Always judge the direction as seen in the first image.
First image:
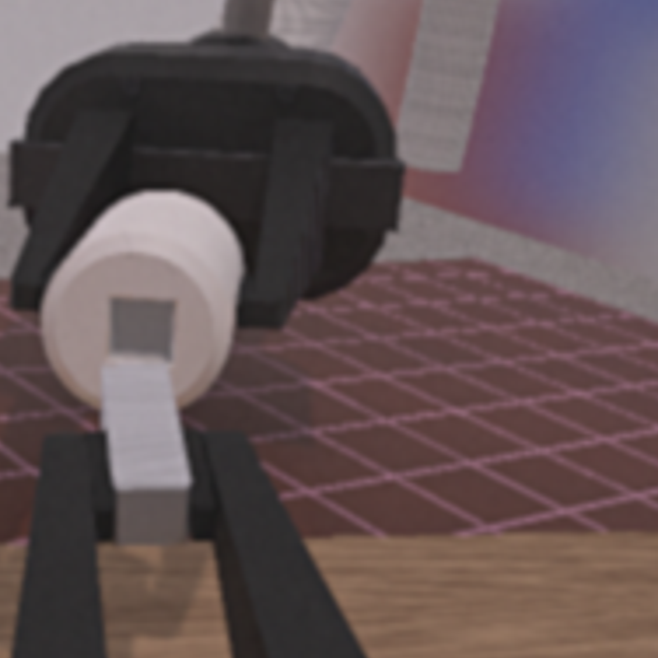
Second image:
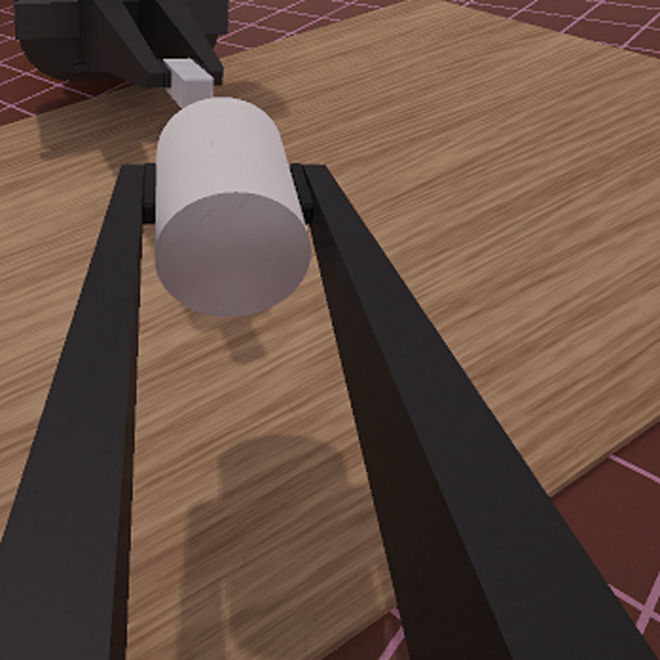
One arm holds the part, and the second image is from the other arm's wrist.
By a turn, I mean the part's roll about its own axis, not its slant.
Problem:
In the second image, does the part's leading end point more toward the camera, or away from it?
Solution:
toward
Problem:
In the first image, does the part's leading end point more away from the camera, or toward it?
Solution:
away
